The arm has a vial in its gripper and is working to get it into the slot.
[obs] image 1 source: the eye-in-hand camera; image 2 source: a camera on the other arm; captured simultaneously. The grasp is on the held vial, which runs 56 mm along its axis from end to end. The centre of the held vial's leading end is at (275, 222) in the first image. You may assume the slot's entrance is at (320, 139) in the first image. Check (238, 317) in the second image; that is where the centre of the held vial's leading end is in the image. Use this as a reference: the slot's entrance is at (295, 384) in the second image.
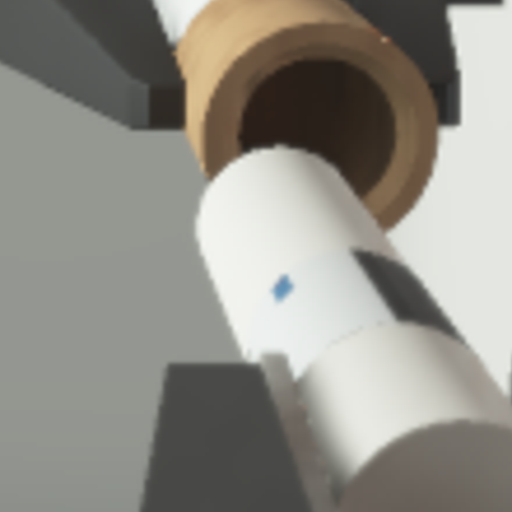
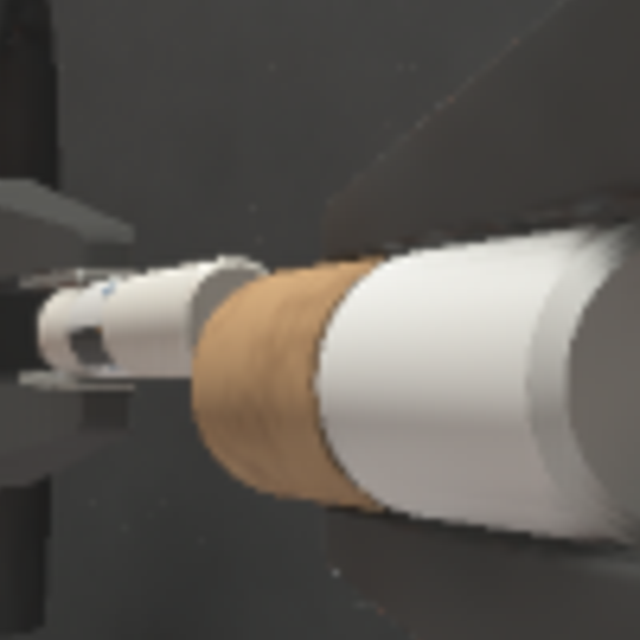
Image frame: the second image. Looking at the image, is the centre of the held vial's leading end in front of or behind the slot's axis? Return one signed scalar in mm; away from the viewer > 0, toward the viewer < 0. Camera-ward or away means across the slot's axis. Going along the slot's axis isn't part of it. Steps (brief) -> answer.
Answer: The second image: leading end at (238, 317), slot at (295, 384)
The first image: leading end at (275, 222), slot at (320, 139)
Let g be the gap along the axis, d the offset away from the second image's camera, and s the offset downward in the second image
s ≈ -7.4 mm
In the second image it looks 6.3 mm out along the axis: 0.43 g - 0.9 d - 0.05 s = 6.3
In the first image it looks 3.2 mm out along the axis: 0.31 g + 0.72 d + 0.62 s = 3.2
Solving: g = 19.2 mm, d = 2.6 mm
Answer: 2.6
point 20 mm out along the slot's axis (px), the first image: (367, 200)
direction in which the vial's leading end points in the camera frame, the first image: [-0.04, -0.12, 0.99]
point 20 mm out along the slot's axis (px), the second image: (217, 384)
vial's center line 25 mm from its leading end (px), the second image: (158, 325)
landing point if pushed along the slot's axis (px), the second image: (314, 310)
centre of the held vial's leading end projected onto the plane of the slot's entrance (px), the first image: (241, 162)
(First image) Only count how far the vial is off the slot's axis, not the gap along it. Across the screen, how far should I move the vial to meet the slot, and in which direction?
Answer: 7.5 mm to the right
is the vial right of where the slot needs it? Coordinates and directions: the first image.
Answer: no
